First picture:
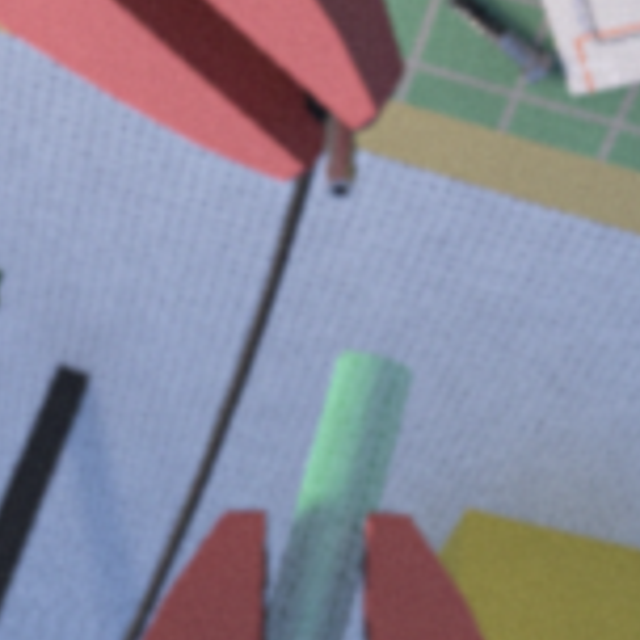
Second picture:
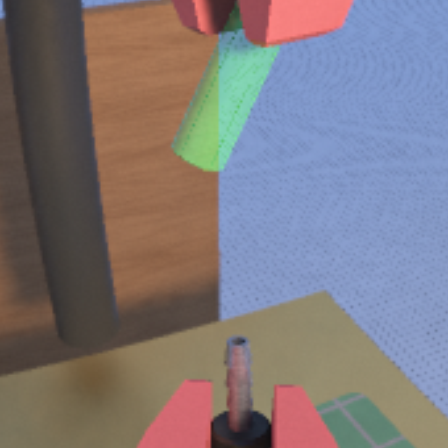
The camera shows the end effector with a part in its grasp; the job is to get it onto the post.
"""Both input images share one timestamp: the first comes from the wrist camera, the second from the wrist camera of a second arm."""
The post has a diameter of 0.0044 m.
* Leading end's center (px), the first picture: (376, 364)
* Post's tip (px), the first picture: (340, 190)
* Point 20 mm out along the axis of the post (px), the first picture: (338, 312)
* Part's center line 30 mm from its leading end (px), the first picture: (304, 628)
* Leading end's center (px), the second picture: (196, 158)
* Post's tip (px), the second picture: (237, 341)
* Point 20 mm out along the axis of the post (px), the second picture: (234, 225)
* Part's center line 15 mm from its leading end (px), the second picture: (239, 64)
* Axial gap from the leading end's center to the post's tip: 30 mm
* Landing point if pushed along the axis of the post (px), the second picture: (203, 338)
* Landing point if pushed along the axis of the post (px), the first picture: (374, 171)

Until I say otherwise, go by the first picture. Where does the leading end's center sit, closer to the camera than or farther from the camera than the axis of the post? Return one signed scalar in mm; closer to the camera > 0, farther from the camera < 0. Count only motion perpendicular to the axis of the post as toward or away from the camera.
3

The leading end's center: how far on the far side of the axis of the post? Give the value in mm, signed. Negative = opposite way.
-3

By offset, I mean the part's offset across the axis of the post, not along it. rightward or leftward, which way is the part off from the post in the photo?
rightward

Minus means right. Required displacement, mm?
4 mm

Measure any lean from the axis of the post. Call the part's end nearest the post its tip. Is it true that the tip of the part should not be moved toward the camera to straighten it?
Yes

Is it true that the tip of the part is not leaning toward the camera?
No

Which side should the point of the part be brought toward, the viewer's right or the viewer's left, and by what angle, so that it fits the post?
The viewer's left, 15°

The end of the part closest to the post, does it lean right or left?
It leans right.
